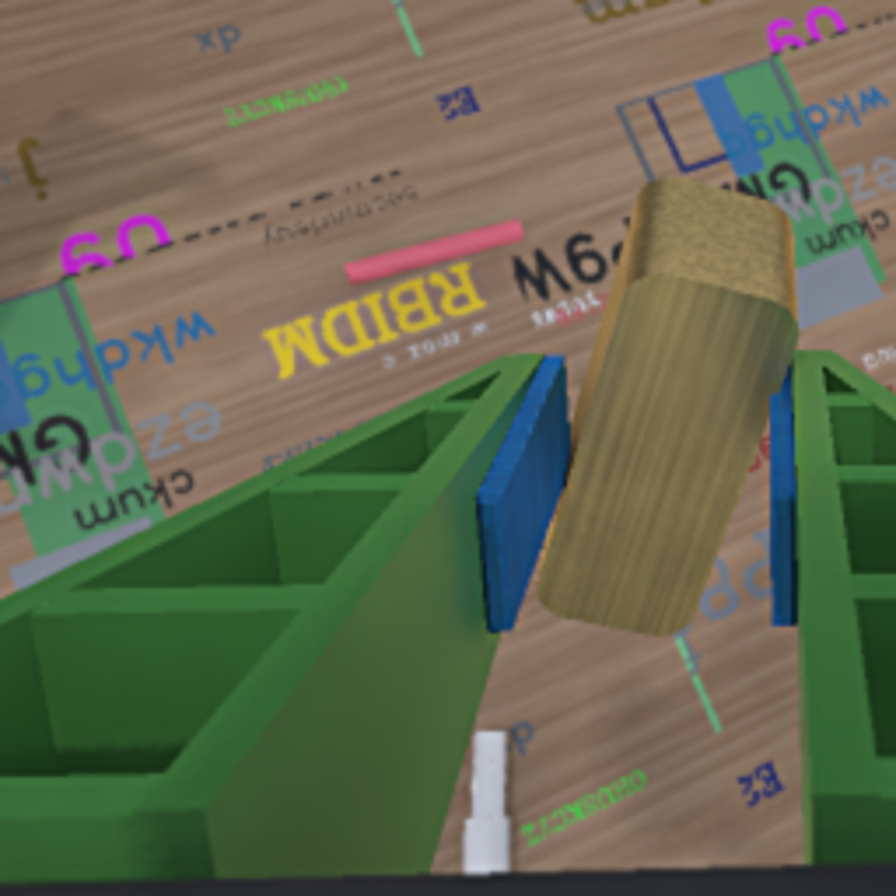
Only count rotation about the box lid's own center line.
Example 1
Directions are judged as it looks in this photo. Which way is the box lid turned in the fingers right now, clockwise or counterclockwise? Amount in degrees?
18.2° clockwise

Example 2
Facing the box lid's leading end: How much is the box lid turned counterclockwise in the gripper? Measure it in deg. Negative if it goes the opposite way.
+18.2

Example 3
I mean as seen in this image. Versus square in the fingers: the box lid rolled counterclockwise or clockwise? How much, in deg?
18.2° clockwise
